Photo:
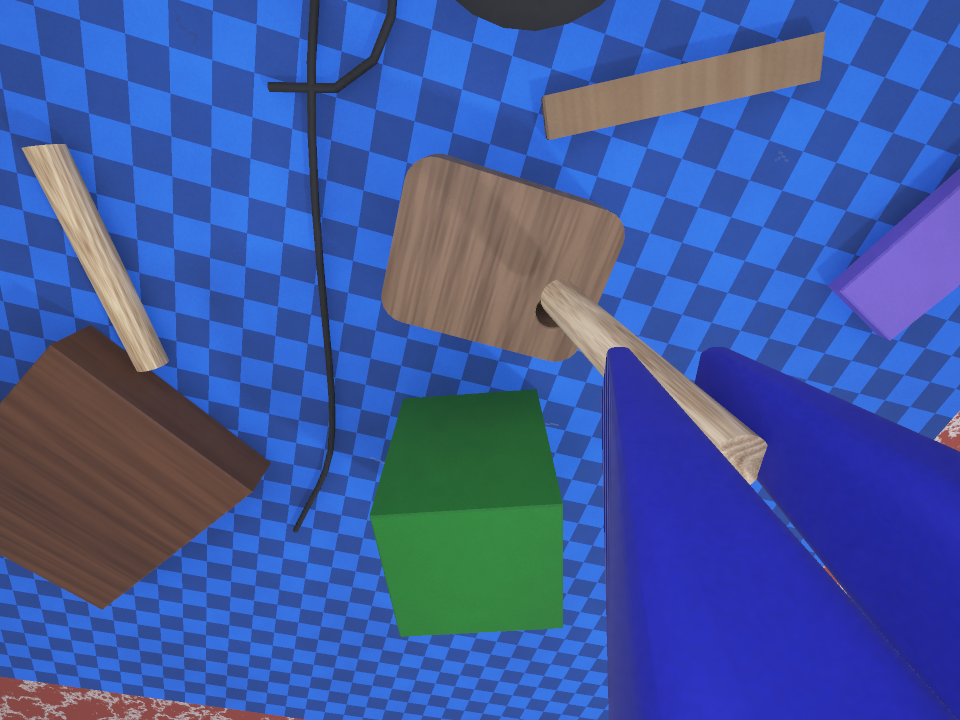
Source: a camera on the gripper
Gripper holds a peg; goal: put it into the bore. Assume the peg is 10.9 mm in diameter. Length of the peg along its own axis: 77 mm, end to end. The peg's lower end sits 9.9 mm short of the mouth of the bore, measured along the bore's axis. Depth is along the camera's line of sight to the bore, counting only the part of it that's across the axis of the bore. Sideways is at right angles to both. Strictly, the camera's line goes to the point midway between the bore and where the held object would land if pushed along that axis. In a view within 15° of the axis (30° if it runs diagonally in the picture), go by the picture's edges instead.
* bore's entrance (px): x=553, y=311
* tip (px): x=558, y=297
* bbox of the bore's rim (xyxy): [535, 294, 571, 327]
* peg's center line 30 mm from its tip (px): x=600, y=337
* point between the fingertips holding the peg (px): x=660, y=373
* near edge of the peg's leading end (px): x=552, y=281
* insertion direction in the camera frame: [0.00, -0.44, 0.90]
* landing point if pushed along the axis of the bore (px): x=553, y=287
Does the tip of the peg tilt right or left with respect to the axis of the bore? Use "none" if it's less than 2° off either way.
left
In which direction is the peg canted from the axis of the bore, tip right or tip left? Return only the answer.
left
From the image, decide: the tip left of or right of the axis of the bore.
right
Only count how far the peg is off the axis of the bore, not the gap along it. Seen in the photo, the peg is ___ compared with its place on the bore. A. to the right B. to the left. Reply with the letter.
A
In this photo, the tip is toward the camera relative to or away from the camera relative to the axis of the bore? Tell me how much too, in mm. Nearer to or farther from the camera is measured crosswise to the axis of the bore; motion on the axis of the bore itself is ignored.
toward, 7.3 mm
